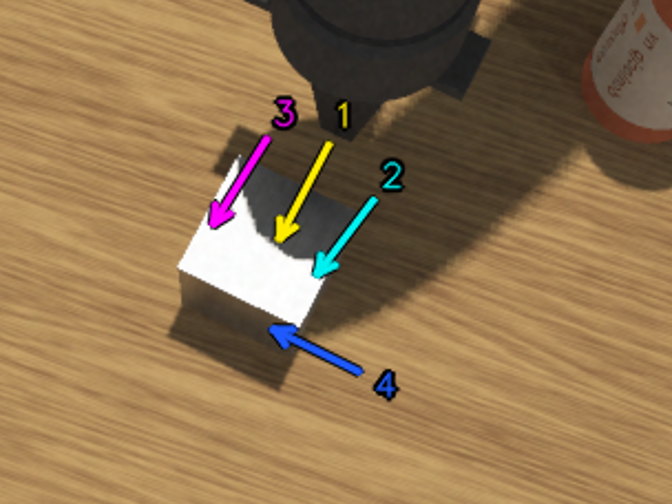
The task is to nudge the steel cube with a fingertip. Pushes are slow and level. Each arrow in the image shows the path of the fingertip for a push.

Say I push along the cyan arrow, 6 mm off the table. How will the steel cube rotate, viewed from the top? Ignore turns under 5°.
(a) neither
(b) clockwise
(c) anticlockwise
b
